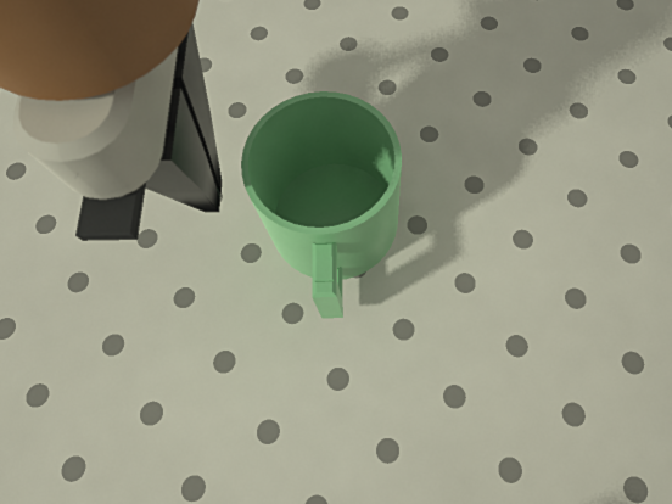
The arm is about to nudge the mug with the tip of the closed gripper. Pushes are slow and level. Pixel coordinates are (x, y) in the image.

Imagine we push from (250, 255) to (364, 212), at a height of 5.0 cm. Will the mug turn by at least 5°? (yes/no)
yes
